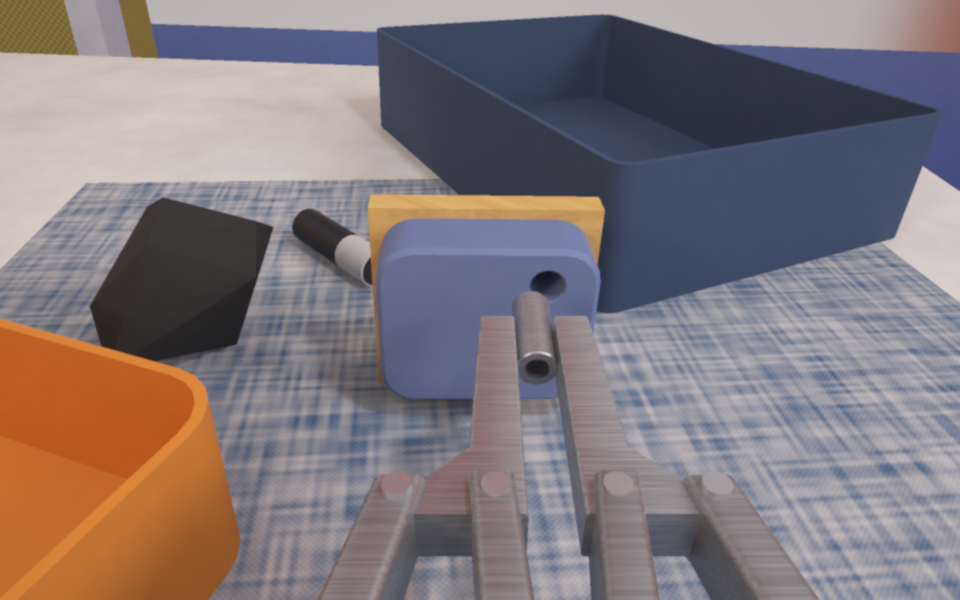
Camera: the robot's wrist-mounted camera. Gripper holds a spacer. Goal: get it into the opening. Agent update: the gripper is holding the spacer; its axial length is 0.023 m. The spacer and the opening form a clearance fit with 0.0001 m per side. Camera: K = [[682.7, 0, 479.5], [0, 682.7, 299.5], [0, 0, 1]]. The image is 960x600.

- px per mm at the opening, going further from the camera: 3.4
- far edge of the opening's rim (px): [550, 301]
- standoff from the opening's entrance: 14 mm

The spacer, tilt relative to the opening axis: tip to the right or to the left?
right

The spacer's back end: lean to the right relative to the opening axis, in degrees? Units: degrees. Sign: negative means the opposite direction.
-3
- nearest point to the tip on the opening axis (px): [555, 319]
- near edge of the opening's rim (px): [544, 272]
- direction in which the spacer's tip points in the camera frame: [0.00, -0.55, 0.84]
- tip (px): [530, 306]
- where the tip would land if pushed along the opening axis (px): [524, 275]
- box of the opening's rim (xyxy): [529, 272, 564, 302]
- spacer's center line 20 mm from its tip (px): [536, 361]

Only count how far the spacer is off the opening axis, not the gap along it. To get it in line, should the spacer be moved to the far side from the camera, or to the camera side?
To the far side from the camera, 5 mm.

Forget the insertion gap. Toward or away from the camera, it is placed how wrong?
Too much toward the camera

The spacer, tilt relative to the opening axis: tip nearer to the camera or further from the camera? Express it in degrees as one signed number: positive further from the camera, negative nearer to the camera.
-1
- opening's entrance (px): [547, 287]
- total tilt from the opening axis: 3°
